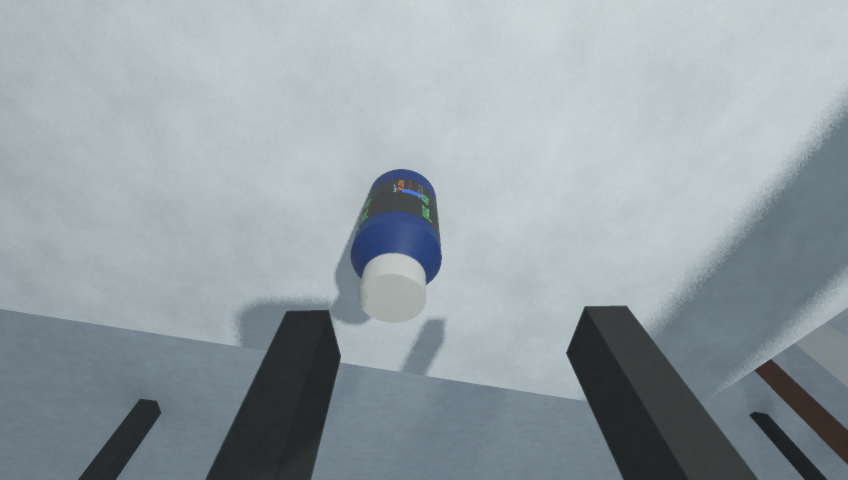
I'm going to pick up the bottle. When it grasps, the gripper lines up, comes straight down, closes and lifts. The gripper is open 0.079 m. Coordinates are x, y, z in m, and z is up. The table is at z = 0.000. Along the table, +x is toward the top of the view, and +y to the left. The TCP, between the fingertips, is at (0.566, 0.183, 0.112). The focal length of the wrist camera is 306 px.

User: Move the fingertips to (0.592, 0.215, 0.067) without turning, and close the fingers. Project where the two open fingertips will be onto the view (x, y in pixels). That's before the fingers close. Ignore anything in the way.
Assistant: (273, 202) and (467, 199)

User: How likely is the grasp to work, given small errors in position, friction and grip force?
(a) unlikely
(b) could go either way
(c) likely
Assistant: a

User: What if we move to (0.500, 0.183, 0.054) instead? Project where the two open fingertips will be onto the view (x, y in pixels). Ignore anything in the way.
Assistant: (375, 326) and (504, 324)

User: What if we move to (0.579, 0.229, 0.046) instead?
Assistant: (267, 205) and (429, 203)

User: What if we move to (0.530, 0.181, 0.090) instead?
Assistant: (364, 345) and (536, 343)

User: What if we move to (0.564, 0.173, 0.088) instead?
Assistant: (375, 286) and (571, 283)
